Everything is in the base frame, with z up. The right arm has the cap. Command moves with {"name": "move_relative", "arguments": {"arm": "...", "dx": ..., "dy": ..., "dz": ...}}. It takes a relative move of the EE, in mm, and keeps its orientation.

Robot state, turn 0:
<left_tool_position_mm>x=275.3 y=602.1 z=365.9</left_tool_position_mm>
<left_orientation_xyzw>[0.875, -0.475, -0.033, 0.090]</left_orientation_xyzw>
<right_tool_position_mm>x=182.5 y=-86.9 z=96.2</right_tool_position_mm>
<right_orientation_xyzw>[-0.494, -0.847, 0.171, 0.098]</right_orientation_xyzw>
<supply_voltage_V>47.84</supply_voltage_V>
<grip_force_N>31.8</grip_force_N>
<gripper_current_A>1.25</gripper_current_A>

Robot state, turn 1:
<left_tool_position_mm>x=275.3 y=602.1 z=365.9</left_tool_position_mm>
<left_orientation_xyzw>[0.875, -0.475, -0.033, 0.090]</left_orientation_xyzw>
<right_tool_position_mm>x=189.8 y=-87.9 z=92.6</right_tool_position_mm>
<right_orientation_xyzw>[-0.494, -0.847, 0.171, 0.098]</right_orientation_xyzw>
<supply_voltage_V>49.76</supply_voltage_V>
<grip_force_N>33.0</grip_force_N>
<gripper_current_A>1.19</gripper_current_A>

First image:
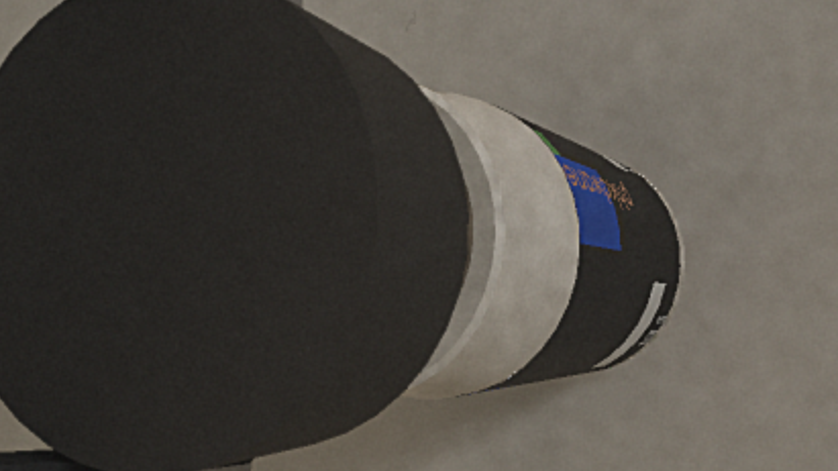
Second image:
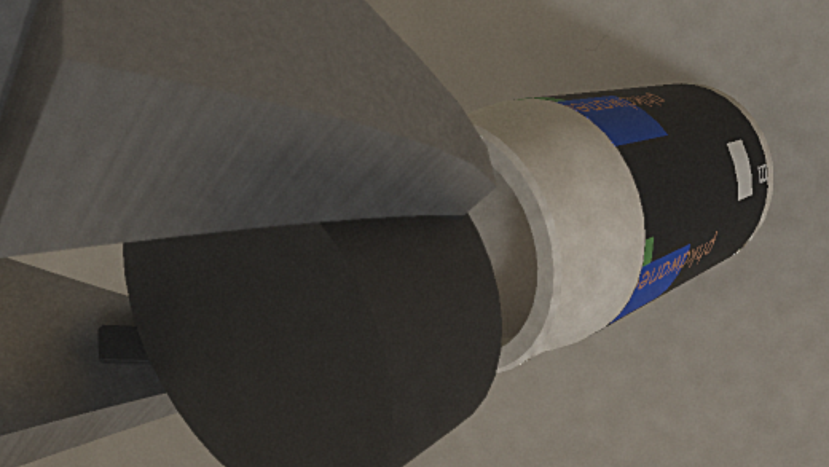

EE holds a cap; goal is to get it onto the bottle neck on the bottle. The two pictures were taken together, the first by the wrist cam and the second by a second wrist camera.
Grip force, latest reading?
33.0 N

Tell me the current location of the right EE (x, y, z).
x=189.8 y=-87.9 z=92.6

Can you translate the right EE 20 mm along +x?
{"name": "move_relative", "arguments": {"arm": "right", "dx": 20.0, "dy": 0.0, "dz": 0.0}}
